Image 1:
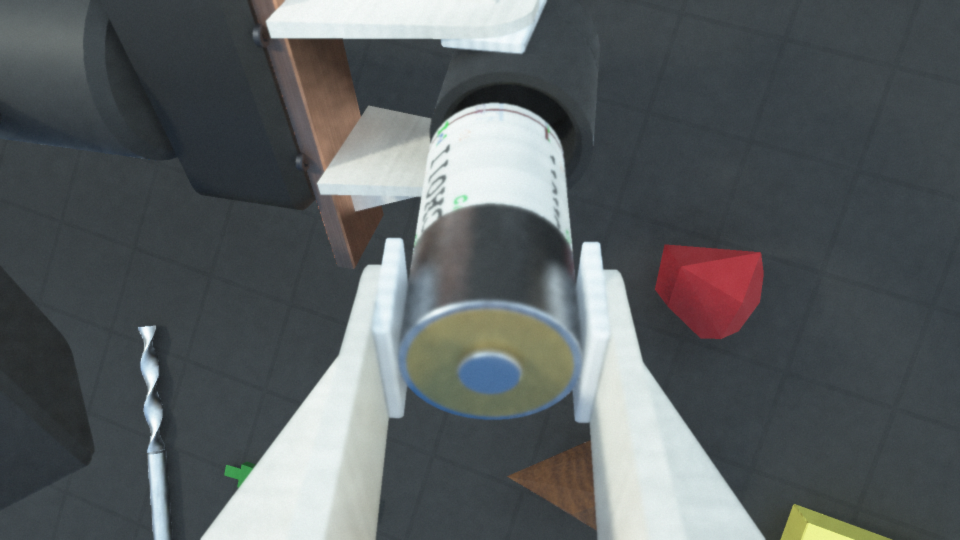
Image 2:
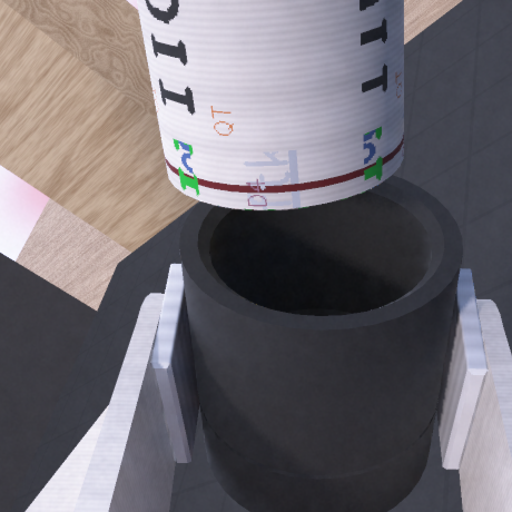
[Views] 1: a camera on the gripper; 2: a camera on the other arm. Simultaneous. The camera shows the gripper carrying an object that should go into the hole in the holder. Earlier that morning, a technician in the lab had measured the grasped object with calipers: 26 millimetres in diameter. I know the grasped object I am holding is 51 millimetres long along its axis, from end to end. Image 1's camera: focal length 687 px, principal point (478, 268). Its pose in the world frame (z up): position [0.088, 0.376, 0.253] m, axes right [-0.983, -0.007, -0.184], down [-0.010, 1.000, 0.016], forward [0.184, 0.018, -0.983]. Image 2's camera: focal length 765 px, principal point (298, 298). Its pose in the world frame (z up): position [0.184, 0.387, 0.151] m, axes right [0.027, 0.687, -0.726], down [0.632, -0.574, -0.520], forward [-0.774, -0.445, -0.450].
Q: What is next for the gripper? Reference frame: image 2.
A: Swing the object's rear end 4 degrees to the right and 7 degrees nearer to the camera, pivoting on its tip. Move the object 4 mm to the right and 1 mm further from the camera. Then push it straight in.
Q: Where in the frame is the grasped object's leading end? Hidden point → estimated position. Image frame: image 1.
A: (495, 162)
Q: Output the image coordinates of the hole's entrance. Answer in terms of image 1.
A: (510, 144)
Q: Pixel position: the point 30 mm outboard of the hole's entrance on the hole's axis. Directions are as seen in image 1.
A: (489, 247)
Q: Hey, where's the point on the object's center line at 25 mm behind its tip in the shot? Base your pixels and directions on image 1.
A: (493, 248)
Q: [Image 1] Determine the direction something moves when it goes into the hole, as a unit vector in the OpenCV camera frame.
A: [0.15, -0.73, 0.66]
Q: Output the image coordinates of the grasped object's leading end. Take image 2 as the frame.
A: (285, 159)
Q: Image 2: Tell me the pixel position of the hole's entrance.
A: (320, 234)
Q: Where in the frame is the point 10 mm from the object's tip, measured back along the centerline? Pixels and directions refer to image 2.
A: (277, 69)
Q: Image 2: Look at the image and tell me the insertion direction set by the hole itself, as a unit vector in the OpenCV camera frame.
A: [0.00, 0.76, 0.65]
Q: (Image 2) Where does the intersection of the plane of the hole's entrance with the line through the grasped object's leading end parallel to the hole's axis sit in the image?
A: (286, 240)
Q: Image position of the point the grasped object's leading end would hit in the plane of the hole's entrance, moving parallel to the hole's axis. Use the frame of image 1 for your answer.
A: (502, 128)
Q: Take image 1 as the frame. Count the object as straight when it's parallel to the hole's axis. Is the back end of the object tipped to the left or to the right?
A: right
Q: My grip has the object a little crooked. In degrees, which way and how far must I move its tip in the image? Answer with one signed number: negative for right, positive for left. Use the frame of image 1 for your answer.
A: -6°
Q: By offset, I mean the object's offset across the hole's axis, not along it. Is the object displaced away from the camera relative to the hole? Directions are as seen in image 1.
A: No
